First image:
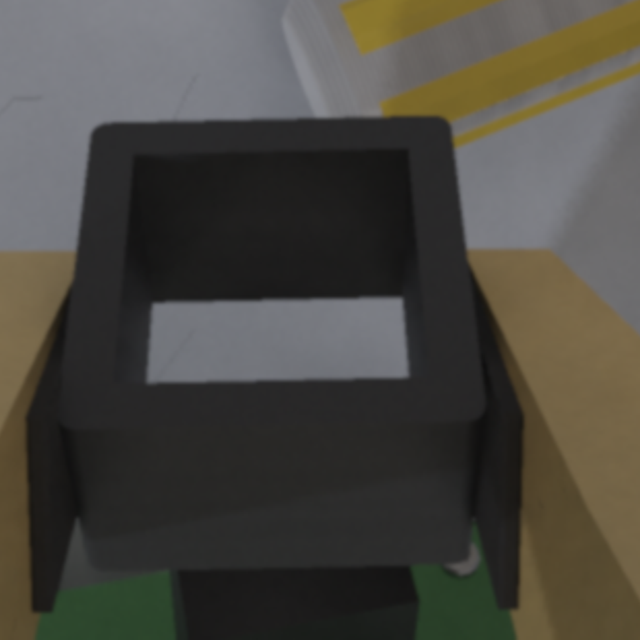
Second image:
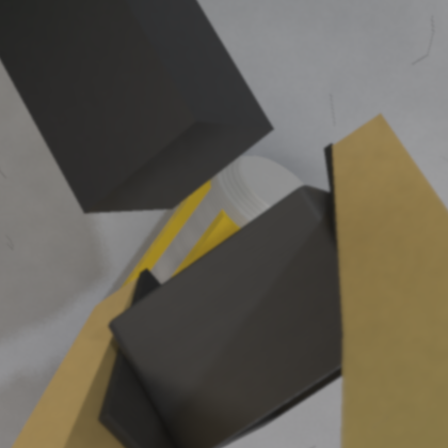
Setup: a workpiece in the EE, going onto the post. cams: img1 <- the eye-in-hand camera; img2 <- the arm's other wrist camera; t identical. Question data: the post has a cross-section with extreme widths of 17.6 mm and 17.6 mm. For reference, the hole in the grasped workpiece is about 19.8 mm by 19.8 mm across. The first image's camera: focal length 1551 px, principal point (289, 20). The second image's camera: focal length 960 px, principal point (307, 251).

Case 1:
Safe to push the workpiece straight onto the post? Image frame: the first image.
No. Twist the workpiece 11° counterclockwise, as seen from its tail end. Shift the workpiece 2.2 mm closer to the camera. Then slide it straight on.
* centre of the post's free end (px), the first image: (283, 517)
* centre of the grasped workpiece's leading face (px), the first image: (277, 406)
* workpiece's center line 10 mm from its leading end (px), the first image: (273, 322)
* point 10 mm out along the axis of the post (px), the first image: (283, 447)
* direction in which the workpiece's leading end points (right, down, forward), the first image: [0.02, 0.75, 0.66]
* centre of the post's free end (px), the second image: (183, 169)
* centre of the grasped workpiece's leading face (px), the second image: (243, 257)
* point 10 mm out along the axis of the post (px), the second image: (225, 243)
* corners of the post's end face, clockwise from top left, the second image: (84, 213), (196, 121), (274, 129), (172, 209)
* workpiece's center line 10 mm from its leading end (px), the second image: (289, 331)
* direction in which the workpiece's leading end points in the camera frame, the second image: [-0.53, -0.83, 0.16]
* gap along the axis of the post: 12.1 mm
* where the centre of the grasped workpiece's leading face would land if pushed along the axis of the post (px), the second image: (193, 170)
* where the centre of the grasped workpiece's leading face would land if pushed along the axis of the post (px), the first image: (277, 492)
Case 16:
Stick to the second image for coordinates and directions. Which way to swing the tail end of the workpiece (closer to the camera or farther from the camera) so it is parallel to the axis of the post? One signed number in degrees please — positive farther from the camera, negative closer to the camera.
-1
